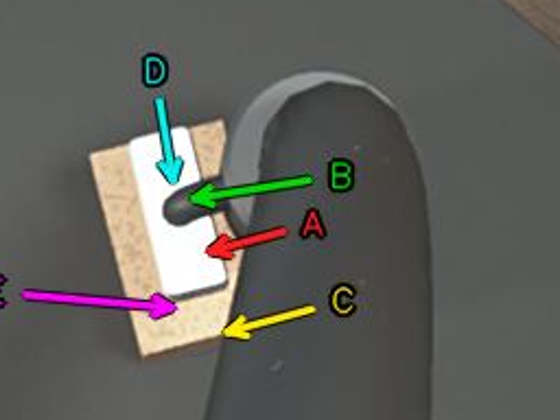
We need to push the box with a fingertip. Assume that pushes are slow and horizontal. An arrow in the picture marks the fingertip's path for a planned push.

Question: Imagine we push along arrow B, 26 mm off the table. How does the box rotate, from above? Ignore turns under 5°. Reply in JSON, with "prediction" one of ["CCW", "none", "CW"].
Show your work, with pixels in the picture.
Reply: The push goes from (309, 180) to (194, 198).
In the picture, it goes mostly left.
The center of mass is at (181, 248).
The push's line passes above the center of mass.
Pushing left, above the center of mass, turns it counterclockwise.
Answer: {"prediction": "CCW"}
